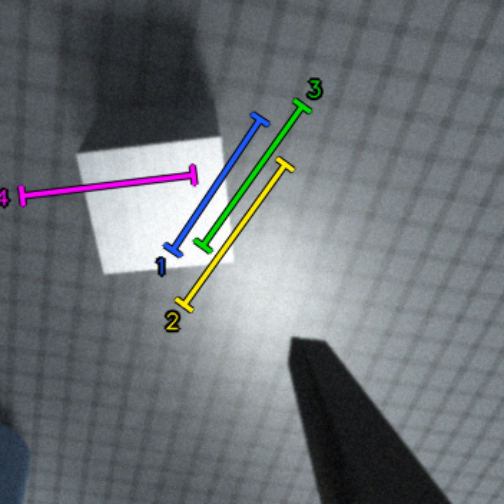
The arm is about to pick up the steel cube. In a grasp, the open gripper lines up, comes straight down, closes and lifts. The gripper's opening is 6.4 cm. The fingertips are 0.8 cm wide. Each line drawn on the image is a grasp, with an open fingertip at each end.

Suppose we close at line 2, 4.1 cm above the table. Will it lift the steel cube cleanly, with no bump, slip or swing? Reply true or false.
false
